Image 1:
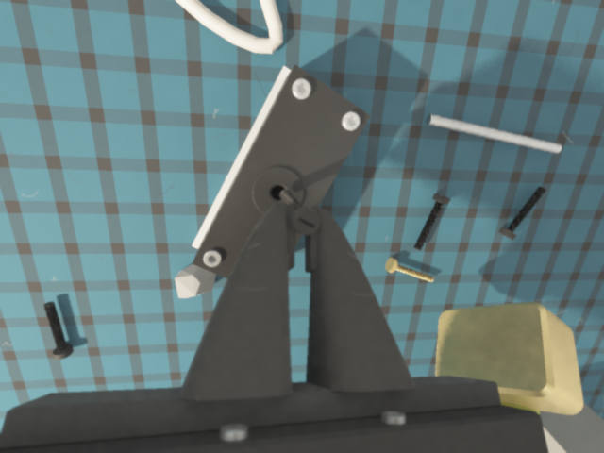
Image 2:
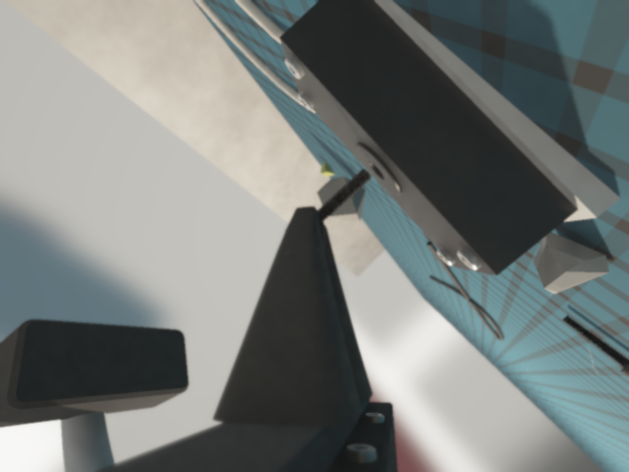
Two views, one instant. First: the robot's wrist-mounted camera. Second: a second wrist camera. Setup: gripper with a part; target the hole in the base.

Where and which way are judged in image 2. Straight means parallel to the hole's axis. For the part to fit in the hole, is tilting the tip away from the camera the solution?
No
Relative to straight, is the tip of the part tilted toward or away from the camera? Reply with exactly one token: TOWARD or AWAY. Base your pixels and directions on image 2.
AWAY
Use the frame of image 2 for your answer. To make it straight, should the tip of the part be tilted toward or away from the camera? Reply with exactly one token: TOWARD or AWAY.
TOWARD
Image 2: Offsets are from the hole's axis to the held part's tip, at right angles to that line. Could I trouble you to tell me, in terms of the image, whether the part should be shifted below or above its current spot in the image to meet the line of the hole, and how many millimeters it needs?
Below, 1.2 mm
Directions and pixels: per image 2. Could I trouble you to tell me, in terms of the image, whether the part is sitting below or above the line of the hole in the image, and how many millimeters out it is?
Above, 1.2 mm
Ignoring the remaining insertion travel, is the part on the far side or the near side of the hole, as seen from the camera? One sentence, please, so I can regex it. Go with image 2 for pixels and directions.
It is on the near side.
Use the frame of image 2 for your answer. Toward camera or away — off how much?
1.5 mm toward the camera.
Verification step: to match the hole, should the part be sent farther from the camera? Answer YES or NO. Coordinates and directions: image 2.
YES
